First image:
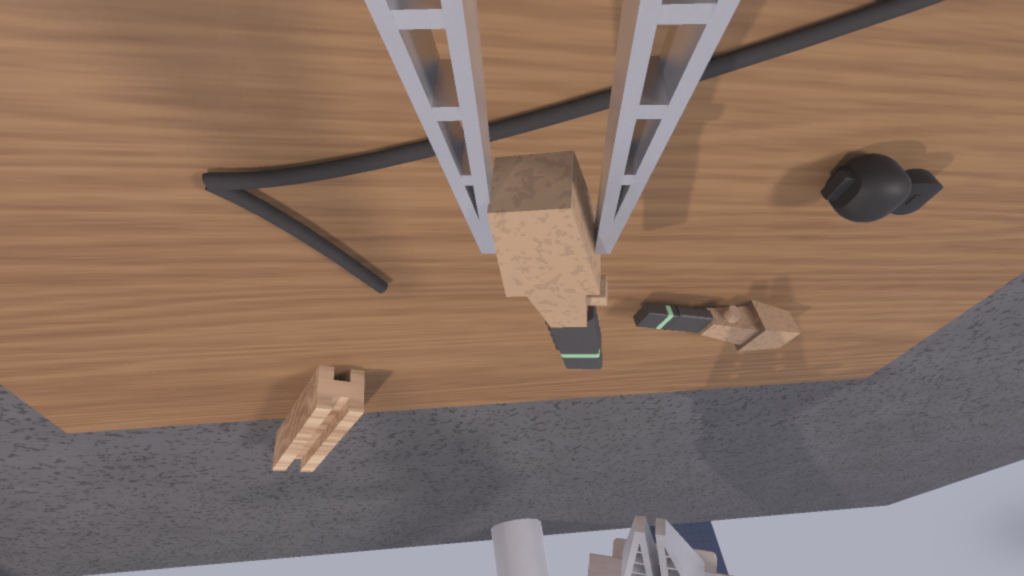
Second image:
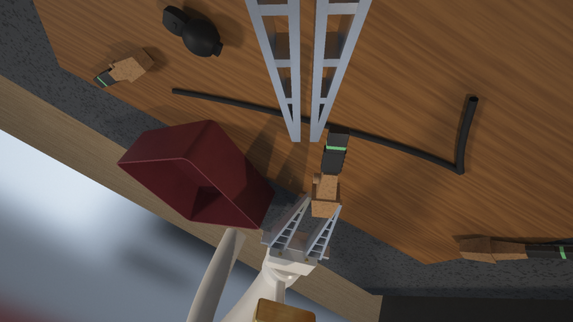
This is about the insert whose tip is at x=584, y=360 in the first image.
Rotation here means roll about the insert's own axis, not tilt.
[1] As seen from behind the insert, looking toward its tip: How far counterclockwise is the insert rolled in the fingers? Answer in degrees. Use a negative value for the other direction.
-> -3
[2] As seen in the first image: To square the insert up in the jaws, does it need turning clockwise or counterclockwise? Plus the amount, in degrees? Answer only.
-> 3° counterclockwise
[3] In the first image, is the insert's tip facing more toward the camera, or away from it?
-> away
